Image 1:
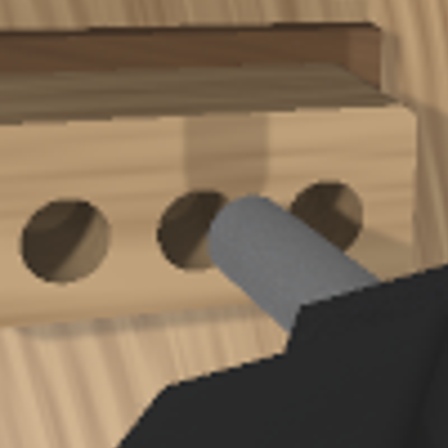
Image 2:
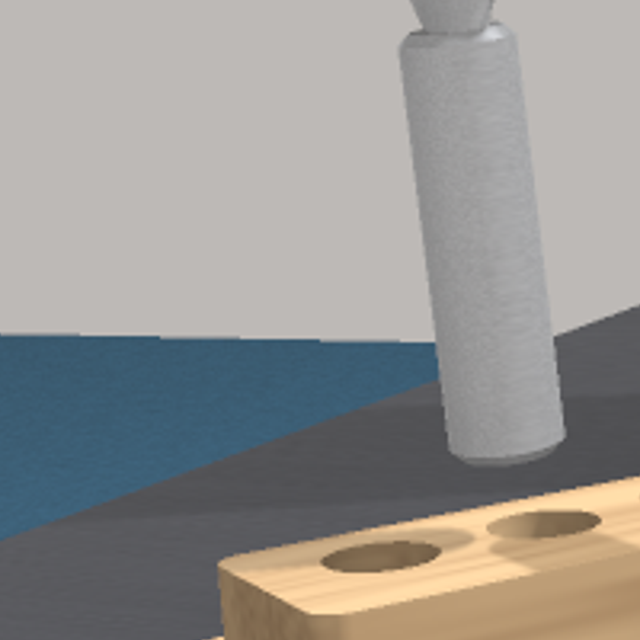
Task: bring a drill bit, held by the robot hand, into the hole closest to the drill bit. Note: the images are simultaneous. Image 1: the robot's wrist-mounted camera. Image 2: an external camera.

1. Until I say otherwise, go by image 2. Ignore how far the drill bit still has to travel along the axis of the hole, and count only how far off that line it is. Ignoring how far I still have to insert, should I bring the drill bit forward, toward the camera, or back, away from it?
I should bring it back.

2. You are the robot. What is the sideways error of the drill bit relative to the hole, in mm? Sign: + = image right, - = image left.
-3.2 mm

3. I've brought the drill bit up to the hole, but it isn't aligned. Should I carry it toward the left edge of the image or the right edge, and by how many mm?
The right edge, 3.2 mm

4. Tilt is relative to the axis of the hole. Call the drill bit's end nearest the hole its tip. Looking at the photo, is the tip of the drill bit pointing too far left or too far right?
It's pointing too far right.

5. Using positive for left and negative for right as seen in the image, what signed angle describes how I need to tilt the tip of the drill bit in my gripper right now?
2.8°

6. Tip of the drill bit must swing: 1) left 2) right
1

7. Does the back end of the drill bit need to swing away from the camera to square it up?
Yes

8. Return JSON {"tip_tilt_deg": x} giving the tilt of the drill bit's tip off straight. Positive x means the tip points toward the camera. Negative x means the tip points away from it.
{"tip_tilt_deg": -2.6}
